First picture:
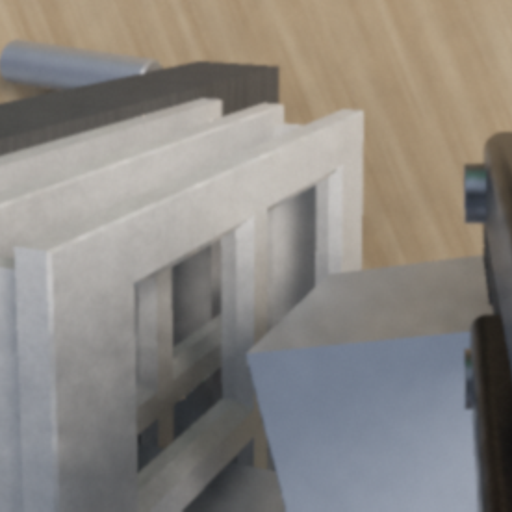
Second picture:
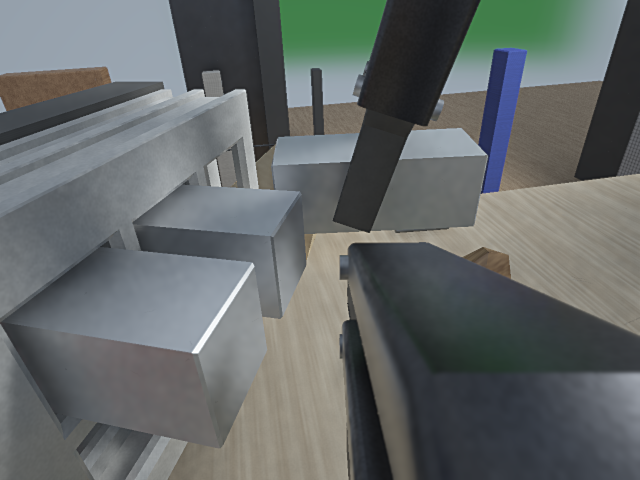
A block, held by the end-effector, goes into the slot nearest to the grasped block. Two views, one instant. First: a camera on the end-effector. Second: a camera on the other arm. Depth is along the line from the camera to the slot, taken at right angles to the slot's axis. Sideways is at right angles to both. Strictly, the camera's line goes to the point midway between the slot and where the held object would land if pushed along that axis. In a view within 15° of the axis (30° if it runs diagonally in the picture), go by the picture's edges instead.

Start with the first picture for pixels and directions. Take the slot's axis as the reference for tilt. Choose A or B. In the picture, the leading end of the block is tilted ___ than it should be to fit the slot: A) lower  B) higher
A
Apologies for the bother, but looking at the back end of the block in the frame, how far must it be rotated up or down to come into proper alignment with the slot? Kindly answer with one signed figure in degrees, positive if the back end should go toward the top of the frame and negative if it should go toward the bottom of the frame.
-12°
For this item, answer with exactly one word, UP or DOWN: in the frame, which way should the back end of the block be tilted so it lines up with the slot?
DOWN
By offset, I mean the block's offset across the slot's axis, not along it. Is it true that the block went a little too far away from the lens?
No
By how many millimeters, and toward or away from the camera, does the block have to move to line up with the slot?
3.2 mm away from the camera.
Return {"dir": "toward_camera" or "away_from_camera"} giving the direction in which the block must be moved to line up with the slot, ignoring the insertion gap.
{"dir": "away_from_camera"}
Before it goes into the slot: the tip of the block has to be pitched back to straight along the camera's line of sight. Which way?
Toward the lens
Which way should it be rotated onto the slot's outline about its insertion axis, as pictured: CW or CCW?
CW
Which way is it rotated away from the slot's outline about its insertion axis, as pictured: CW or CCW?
CCW
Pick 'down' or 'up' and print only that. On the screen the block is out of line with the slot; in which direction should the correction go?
up
